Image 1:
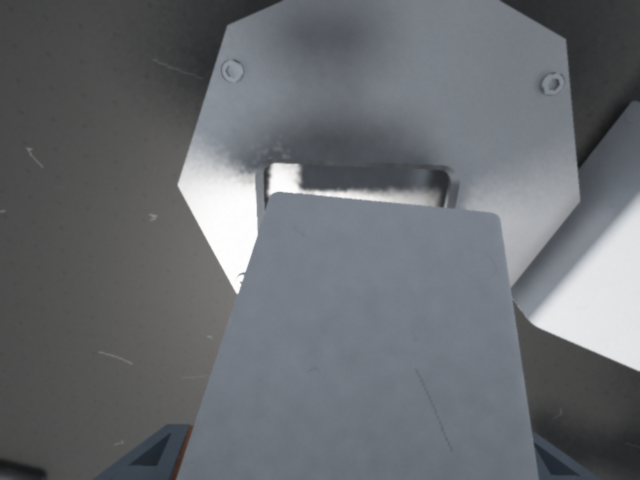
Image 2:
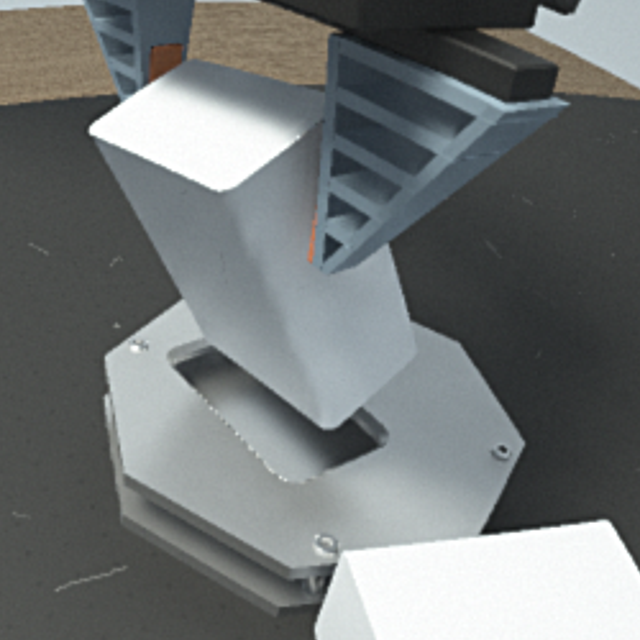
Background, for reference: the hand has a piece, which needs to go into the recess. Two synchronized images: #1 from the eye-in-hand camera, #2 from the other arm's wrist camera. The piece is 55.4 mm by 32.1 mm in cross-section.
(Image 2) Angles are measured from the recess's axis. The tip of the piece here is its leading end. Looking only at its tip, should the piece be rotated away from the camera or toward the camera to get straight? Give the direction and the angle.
Toward the camera, 14°

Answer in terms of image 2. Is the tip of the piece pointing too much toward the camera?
No

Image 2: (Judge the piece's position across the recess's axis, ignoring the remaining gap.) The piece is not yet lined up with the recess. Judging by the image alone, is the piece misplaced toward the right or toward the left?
Toward the right

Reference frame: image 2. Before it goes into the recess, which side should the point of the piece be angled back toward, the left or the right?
It should be angled back toward the left.

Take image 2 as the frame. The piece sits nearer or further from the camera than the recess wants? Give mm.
Nearer, 1 mm.
